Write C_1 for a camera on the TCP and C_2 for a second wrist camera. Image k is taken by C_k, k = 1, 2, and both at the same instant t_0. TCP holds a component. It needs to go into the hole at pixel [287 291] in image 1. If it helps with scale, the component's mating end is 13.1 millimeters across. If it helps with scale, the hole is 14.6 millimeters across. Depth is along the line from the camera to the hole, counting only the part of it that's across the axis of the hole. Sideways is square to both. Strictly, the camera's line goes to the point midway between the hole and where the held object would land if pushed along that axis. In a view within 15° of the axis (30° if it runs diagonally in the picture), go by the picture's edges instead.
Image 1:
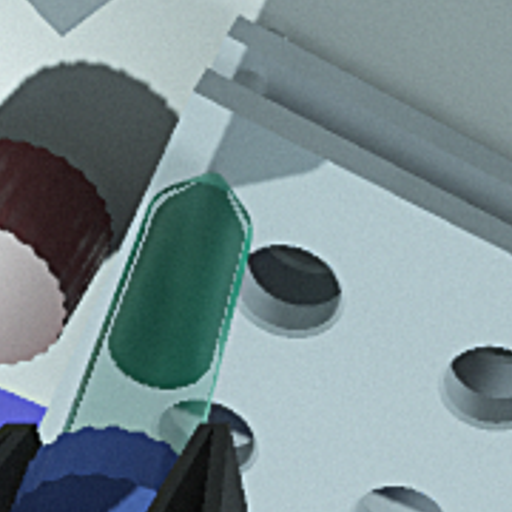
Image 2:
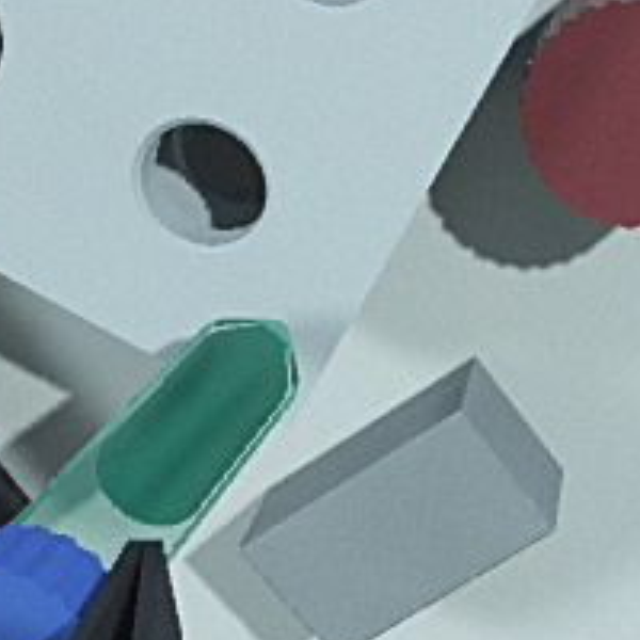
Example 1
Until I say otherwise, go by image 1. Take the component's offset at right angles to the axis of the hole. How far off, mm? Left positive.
15 mm

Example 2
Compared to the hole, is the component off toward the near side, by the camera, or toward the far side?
Toward the near side, 12 mm.

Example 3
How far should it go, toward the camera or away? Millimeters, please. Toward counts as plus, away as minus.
-12 mm

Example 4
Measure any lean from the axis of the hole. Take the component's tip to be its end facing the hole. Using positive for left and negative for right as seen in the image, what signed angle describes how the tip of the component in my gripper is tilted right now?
4.9°

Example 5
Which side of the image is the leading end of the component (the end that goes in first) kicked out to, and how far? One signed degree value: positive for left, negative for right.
4.9°

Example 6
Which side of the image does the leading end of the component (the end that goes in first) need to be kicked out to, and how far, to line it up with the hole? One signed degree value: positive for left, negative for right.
-4.9°

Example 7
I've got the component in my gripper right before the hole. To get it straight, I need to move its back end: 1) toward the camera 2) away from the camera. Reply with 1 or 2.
2

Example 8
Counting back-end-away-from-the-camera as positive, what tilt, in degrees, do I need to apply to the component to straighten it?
4.2 degrees
